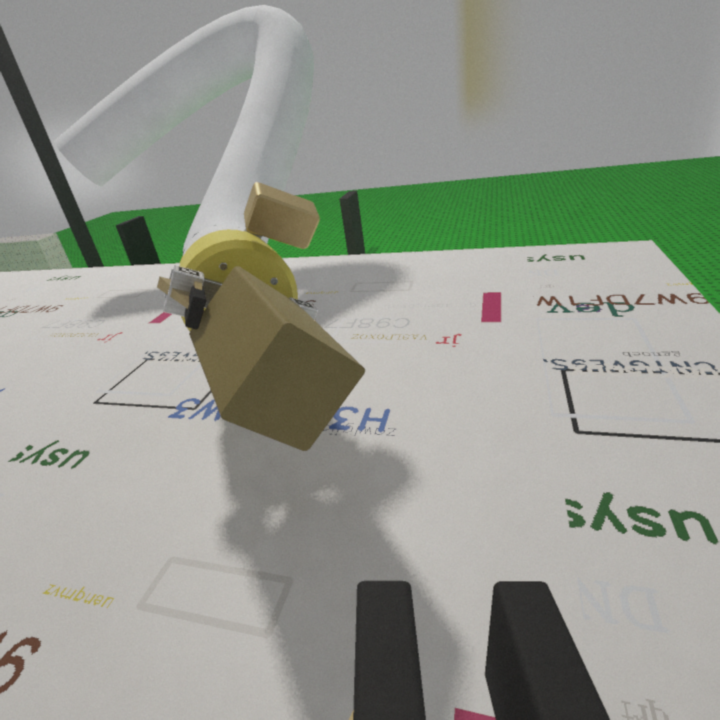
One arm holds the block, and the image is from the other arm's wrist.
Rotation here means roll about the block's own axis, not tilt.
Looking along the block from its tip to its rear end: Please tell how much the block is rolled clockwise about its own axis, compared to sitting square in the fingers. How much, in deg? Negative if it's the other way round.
18
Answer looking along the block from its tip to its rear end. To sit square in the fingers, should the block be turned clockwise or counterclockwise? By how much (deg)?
Counterclockwise, 18°
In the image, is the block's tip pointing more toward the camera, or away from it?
Toward
